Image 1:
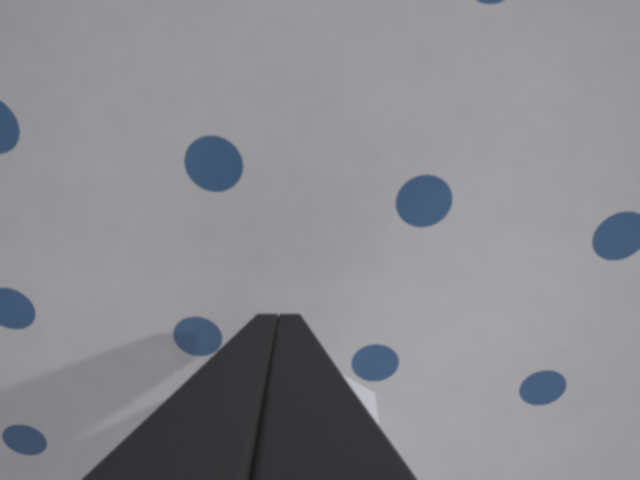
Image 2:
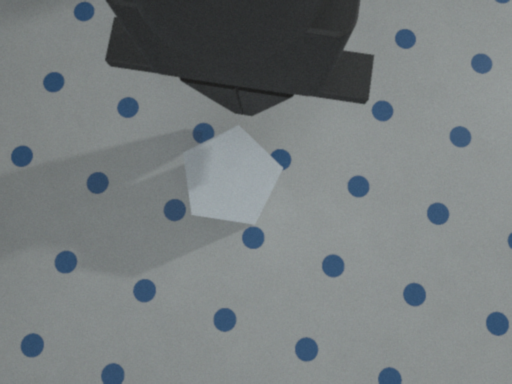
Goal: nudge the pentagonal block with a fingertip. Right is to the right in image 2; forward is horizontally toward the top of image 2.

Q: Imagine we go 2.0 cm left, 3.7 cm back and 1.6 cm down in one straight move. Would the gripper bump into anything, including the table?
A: Yes
